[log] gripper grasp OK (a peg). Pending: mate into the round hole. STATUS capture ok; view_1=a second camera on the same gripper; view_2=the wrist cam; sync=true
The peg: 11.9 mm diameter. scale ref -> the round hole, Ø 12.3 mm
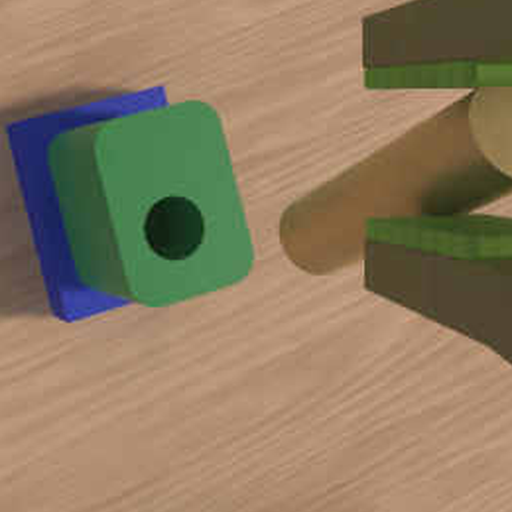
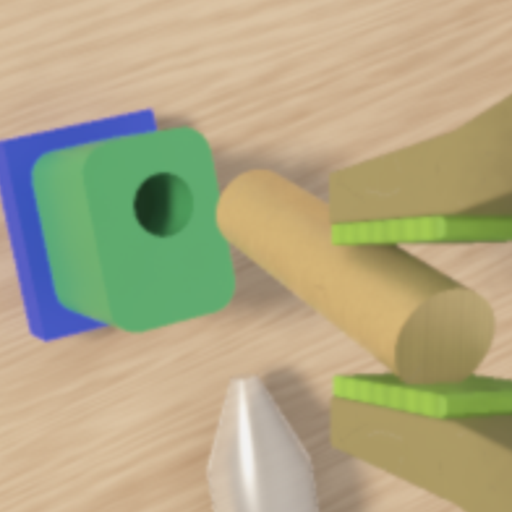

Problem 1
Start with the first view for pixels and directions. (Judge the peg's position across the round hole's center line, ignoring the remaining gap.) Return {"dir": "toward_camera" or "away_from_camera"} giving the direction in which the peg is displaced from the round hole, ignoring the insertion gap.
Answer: {"dir": "away_from_camera"}
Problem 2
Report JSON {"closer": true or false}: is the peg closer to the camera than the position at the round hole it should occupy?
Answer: {"closer": false}
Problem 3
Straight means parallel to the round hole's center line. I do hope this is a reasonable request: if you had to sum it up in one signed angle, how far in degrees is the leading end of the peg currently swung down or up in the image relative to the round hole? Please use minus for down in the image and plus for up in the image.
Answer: -16.9°
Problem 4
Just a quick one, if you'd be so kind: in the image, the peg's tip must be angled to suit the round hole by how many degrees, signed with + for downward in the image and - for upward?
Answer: -16.9°
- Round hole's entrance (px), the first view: (174, 228)
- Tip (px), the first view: (315, 236)
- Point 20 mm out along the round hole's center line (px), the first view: (218, 231)
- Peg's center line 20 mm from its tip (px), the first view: (389, 197)
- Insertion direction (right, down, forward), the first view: [-0.26, 0.08, 0.96]
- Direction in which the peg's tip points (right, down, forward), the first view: [-0.25, 0.36, 0.90]
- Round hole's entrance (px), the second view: (163, 204)
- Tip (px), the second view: (254, 208)
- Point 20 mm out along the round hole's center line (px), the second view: (209, 206)
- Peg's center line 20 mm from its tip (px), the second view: (324, 257)
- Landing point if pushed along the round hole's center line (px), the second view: (141, 205)
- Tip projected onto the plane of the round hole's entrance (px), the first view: (196, 226)
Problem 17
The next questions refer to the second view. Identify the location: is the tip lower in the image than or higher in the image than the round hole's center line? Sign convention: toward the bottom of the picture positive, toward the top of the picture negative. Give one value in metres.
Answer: +0.0002
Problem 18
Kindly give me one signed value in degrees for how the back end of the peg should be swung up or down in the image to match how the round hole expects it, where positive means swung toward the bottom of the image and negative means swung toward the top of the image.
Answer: -17.0°
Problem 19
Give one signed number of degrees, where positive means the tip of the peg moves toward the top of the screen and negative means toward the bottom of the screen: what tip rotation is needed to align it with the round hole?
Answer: -17.0
